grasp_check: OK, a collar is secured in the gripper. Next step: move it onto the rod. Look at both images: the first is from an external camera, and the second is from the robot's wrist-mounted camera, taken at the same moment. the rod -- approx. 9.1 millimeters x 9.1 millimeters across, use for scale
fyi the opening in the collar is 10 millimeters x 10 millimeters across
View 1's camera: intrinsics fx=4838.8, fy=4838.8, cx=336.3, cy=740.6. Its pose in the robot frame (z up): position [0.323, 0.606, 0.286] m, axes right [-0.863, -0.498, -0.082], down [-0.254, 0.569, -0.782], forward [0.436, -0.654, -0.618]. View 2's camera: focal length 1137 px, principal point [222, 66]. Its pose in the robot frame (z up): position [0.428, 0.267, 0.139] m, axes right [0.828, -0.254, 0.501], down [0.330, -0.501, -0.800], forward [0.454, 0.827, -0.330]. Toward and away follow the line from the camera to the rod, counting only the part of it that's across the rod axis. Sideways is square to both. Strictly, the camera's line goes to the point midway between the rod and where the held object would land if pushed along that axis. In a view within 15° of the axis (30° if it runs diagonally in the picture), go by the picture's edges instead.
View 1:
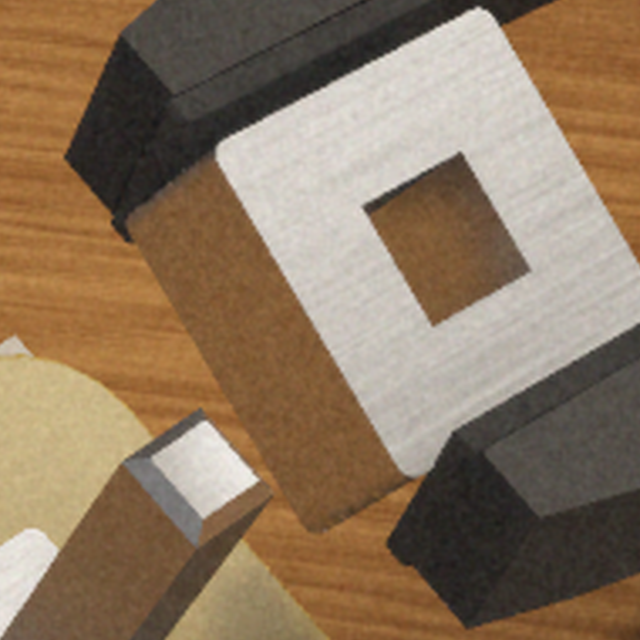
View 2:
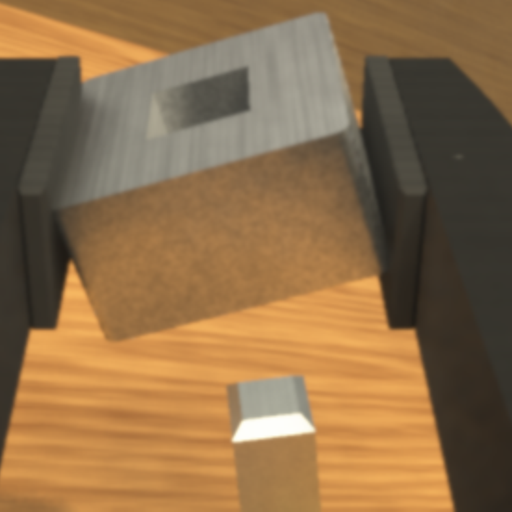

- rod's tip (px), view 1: [204, 469]
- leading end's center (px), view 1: [349, 304]
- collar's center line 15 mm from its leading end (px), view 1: [447, 238]
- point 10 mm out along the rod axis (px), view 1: [249, 407]
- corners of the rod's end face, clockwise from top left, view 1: [150, 458], [205, 419], [258, 480], [203, 518]
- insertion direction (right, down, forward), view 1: [-0.36, 0.43, 0.83]
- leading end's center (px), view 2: [245, 229]
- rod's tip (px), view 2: [268, 397]
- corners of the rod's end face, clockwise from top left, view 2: [237, 382], [292, 375], [300, 414], [242, 421]
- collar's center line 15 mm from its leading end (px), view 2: [199, 101]
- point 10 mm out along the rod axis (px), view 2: [261, 326]
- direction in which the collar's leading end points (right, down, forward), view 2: [0.30, 0.87, 0.39]
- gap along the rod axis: 24 mm
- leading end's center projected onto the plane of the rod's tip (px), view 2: [263, 415]
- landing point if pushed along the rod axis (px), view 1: [235, 460]
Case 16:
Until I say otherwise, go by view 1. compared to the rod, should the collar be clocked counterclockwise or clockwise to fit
counterclockwise
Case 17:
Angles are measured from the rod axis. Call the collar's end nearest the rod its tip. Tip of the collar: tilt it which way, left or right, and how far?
11° to the right
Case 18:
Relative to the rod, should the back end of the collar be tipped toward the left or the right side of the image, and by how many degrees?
Toward the left side, 11 degrees
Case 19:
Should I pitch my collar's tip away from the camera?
No.
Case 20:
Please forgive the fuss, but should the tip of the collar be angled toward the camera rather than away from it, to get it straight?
Yes
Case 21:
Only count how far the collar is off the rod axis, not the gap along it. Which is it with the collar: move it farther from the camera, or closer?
Move it closer to the camera, 2 mm.
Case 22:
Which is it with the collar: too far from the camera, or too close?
Too far from the camera, 2 mm.
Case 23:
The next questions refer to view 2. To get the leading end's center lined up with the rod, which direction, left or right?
right
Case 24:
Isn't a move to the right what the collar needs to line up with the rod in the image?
Yes
